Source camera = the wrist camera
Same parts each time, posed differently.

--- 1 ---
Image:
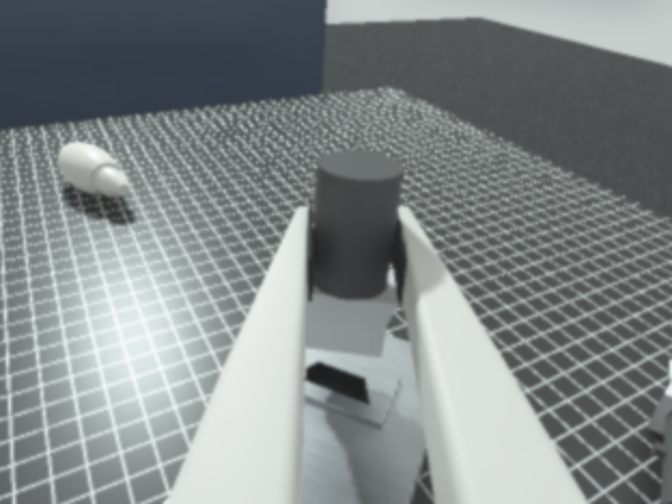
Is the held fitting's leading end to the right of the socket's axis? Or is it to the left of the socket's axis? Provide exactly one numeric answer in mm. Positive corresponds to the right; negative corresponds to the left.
1.4
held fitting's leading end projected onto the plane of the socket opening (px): x=340, y=369
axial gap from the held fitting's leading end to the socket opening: 11.8 mm

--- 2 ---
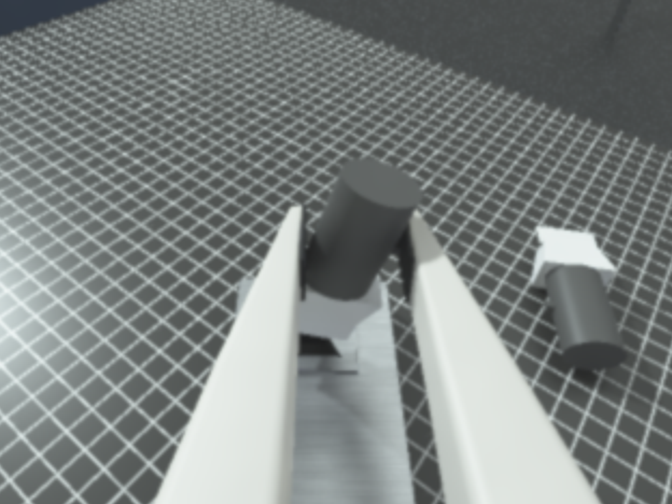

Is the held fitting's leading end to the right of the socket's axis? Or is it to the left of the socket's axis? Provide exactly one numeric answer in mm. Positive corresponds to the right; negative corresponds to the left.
2.5
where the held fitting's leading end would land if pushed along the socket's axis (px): x=309, y=342
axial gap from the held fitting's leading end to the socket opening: 11.4 mm

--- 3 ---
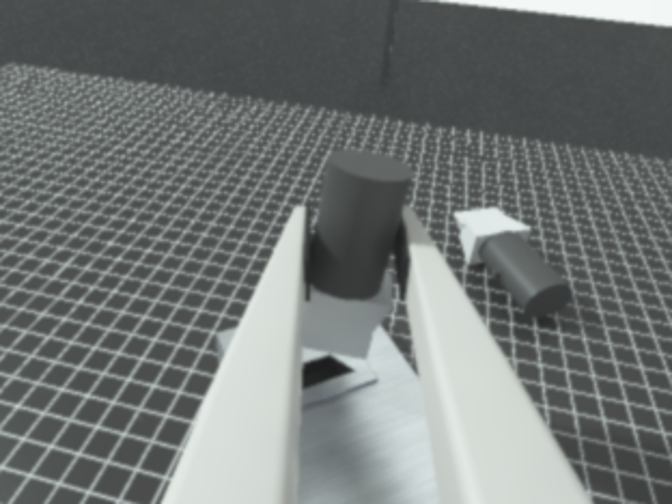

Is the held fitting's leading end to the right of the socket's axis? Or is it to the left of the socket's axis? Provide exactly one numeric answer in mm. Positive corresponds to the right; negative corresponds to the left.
4.4
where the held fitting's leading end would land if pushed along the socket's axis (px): x=325, y=367
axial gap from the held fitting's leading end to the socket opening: 12.1 mm

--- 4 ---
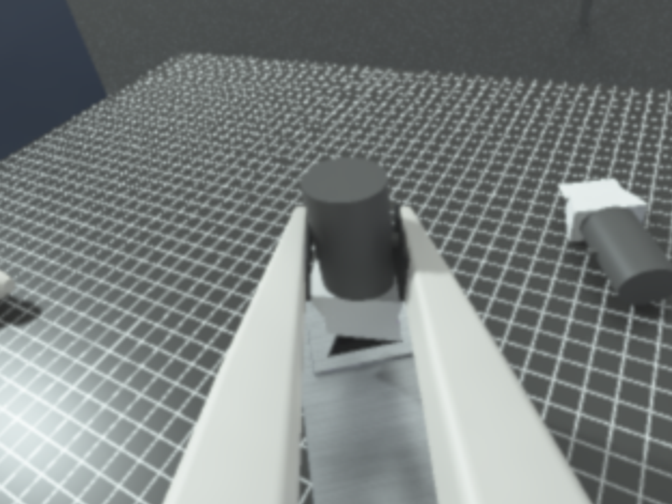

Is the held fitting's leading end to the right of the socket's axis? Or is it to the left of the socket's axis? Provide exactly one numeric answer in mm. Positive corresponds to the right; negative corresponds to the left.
1.7
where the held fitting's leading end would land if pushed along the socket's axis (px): x=368, y=348
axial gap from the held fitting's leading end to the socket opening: 11.9 mm
